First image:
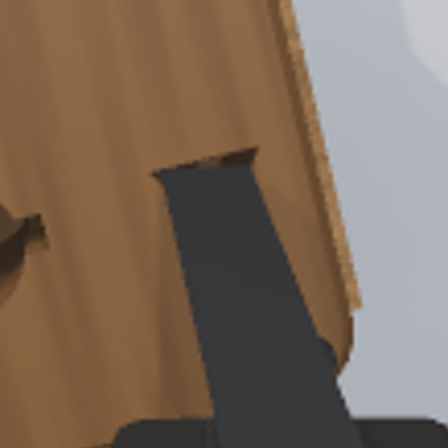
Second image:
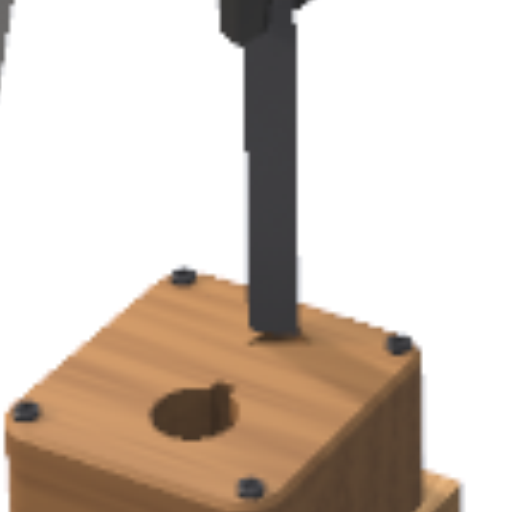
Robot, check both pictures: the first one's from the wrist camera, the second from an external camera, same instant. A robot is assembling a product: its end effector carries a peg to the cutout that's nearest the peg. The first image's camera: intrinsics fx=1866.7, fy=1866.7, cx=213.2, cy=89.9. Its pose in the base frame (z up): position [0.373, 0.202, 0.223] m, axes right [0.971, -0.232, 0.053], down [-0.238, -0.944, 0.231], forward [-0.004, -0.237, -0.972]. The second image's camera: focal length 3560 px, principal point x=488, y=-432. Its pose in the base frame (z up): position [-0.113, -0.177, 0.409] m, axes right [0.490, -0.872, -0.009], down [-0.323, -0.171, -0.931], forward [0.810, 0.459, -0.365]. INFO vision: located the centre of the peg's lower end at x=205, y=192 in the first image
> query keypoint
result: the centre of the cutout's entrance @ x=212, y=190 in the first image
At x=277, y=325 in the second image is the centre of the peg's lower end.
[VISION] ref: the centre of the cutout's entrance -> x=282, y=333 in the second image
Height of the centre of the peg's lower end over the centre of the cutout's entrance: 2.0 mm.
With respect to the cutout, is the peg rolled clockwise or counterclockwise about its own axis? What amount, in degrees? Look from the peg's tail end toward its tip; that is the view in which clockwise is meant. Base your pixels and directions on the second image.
clockwise, 12 degrees
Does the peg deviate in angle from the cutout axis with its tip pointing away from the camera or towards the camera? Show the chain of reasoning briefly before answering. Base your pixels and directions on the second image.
Tip at x=277, y=325
50 mm back along its center line: x=274, y=92
If it were straight, that would be at x=268, y=96
The difference has a component of 3.8 px away from the camera
At about 2.69 px/mm, that's 3.8 / 2.69 = 1.4 mm
Its tail end leans asin(1.4 / 50) = 2° that way, so its tip points towards the camera
Answer: towards
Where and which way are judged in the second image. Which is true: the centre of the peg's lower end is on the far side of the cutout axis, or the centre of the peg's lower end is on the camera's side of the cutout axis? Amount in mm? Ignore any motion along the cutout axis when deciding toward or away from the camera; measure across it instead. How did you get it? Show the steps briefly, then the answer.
The second image: tip at x=277, y=325, cutout at x=282, y=333
The first image: tip at x=205, y=192, cutout at x=212, y=190
Let g be the gap along the axis, d the offset away from the second image's camera, and s the offset to the right in the second image
s ≈ -0.9 mm
In the second image it looks 1.6 mm out along the axis: 0.83 g + 0.55 d = 1.6
In the first image it looks -0.7 mm across the axis (right is positive): 0.8 d + 0.6 s = -0.7
Solving: g = 2.1 mm, d = -0.2 mm
Answer: camera's side, 0.2 mm
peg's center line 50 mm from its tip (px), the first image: x=255, y=358
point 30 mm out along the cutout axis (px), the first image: x=228, y=280
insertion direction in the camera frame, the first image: [-0.05, -0.23, 0.97]
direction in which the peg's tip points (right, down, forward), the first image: [-0.09, -0.22, 0.97]
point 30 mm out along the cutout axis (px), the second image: x=277, y=198
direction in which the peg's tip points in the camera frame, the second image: [-0.01, 0.94, 0.34]
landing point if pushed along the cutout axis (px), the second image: x=277, y=334
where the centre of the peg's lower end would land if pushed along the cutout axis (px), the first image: x=204, y=187
